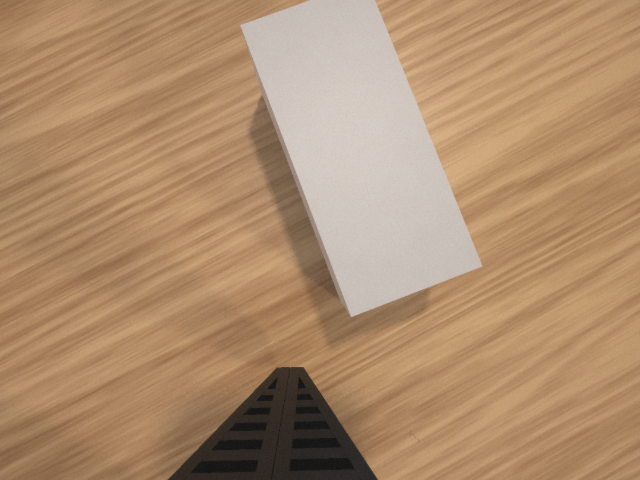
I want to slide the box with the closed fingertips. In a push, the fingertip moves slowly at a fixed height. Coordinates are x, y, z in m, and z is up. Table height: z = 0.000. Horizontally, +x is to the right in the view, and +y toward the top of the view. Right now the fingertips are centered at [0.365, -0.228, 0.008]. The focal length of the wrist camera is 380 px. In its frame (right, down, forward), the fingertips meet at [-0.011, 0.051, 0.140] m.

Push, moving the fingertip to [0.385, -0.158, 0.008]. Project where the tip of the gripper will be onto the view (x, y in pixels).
[344, 191]

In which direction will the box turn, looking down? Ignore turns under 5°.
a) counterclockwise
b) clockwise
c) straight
a
